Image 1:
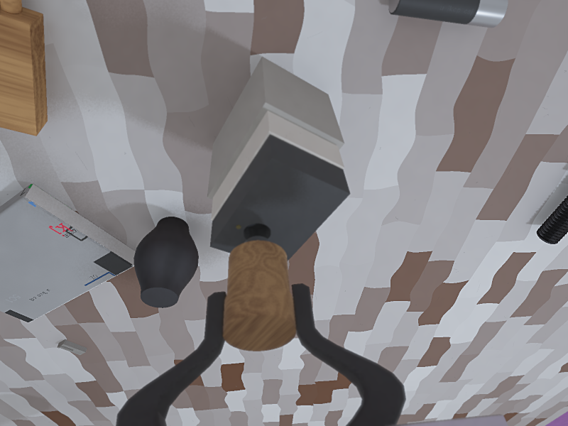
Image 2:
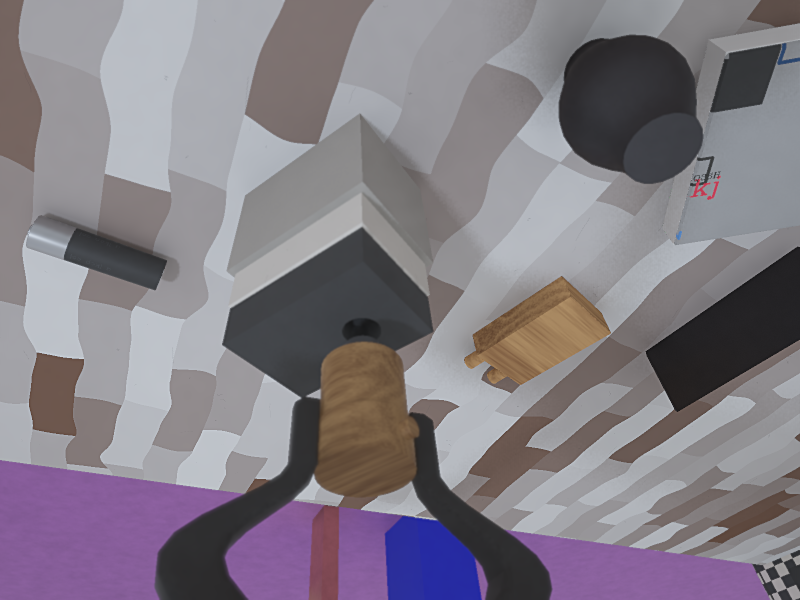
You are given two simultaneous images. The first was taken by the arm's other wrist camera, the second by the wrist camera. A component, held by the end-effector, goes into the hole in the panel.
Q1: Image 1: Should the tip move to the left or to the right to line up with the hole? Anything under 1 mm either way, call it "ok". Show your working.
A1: Tip at (257, 244), hole at (257, 233)
Gap along the axis ≈ 6.5 mm
Pushed straight in, it lands at (257, 233)
Its miss has a component of 0.0 px to the right
Scale that way ≈ 2.37 px/mm
Offset = 0.0 / 2.37 = 0.0 mm
Answer: ok

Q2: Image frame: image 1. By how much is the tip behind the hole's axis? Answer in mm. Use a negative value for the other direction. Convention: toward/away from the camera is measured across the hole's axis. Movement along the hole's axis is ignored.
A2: 0.0
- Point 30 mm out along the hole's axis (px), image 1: (258, 293)
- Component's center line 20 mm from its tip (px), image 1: (258, 285)
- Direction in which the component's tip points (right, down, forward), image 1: [-0.07, -0.70, 0.71]
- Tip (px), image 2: (362, 347)
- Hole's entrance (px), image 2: (361, 331)
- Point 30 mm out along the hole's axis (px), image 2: (364, 416)
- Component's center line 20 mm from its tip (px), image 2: (363, 405)
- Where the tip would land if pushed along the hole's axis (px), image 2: (361, 331)
